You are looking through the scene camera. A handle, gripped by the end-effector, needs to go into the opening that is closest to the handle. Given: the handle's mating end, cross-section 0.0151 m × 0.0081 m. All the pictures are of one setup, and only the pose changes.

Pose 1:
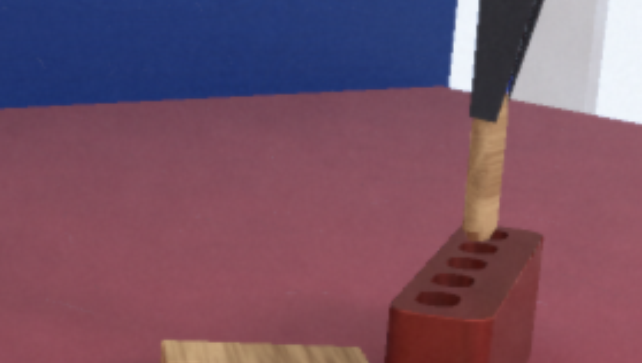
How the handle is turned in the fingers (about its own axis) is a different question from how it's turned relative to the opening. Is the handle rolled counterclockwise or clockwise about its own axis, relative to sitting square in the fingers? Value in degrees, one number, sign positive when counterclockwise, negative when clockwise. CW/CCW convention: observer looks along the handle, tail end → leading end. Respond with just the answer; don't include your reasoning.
-21.2

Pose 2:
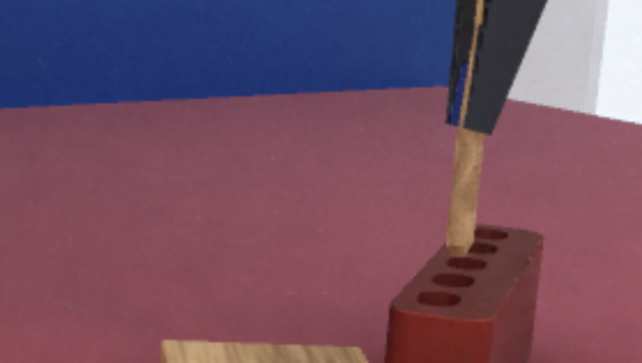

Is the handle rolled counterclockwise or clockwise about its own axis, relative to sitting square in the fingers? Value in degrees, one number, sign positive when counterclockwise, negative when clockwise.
-27.3

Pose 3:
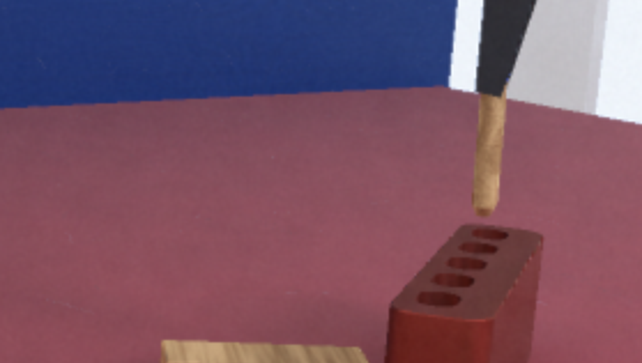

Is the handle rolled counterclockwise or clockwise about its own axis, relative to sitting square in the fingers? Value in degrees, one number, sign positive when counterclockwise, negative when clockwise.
0.0
